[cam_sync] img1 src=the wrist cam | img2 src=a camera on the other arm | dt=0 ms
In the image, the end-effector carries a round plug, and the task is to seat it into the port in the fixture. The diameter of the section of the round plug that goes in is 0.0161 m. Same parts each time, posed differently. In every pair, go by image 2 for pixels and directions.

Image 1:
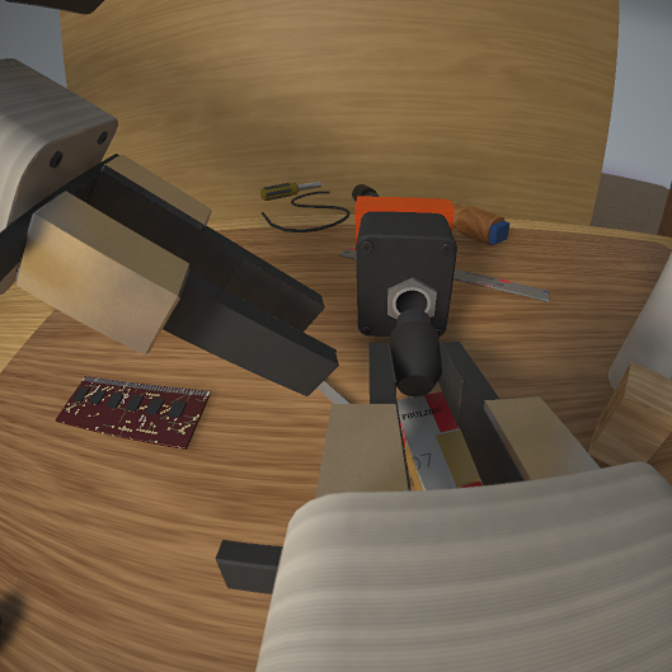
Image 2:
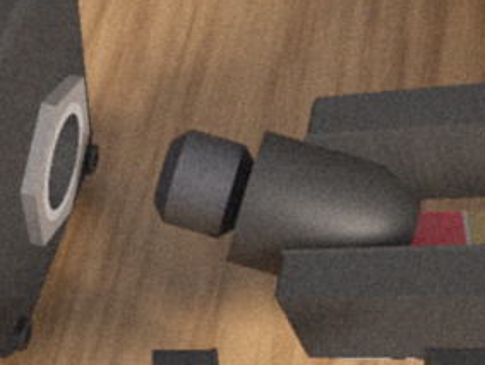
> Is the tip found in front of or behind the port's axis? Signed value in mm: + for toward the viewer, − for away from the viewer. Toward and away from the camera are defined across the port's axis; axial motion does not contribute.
2.9
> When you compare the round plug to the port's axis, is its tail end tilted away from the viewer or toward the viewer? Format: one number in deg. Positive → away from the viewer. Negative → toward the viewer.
5
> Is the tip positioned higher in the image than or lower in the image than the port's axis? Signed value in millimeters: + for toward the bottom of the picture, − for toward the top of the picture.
-1.9
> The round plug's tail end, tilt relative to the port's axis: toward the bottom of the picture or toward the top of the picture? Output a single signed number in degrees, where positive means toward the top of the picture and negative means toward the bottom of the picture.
-4
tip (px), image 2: (163, 171)
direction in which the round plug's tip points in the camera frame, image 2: [-0.95, -0.29, 0.08]

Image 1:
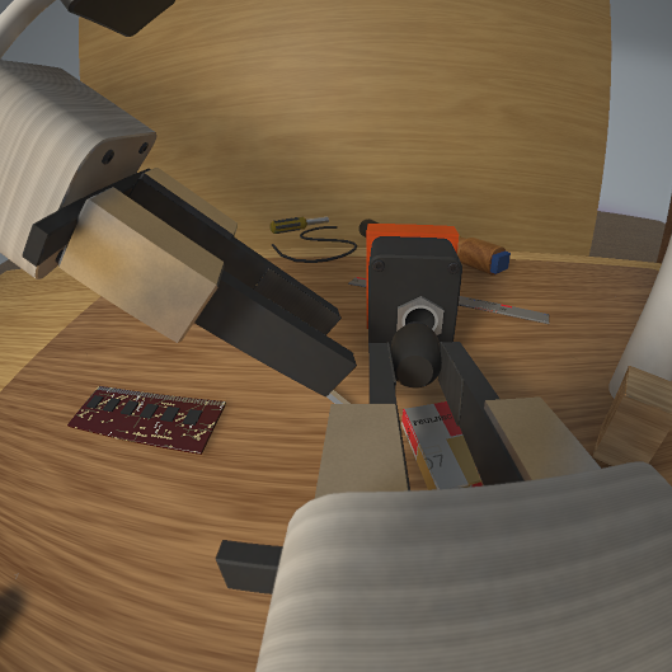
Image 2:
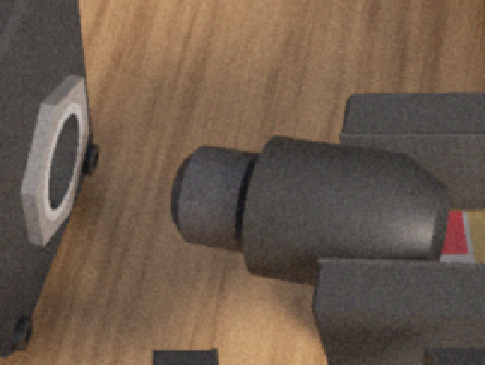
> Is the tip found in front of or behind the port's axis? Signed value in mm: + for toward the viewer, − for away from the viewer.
6.1
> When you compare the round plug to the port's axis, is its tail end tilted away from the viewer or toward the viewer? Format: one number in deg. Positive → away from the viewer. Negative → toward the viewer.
-11
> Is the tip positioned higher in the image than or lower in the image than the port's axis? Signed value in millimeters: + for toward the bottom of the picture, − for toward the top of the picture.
0.6
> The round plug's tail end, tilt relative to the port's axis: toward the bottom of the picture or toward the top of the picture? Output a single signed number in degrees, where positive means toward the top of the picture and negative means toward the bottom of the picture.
3
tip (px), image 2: (183, 191)
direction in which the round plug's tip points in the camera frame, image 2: [-0.91, -0.18, 0.36]

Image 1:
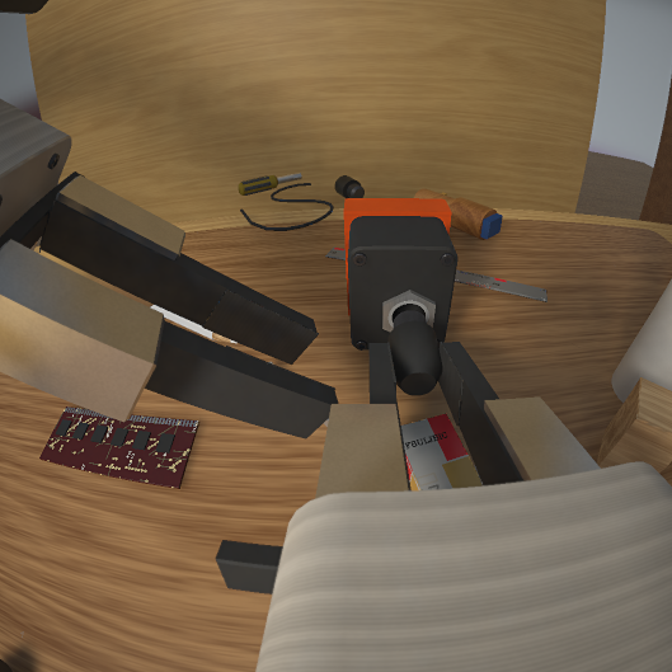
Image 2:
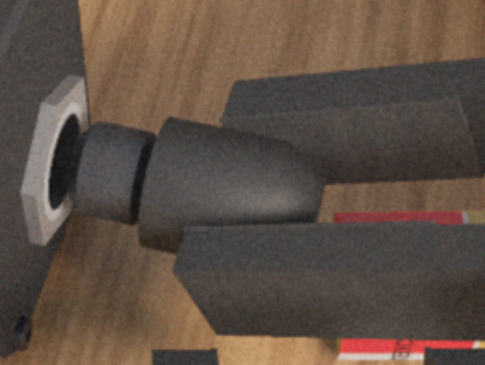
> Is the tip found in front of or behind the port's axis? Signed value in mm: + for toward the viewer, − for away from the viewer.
0.0
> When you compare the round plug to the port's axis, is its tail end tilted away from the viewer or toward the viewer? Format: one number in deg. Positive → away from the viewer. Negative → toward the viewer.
0
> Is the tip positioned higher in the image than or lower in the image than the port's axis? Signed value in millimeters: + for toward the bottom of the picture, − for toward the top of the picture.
0.0
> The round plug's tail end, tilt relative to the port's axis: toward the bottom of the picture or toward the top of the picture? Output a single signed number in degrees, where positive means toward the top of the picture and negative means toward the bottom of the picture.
0
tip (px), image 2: (77, 164)
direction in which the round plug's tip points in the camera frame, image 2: [-0.96, -0.22, 0.17]
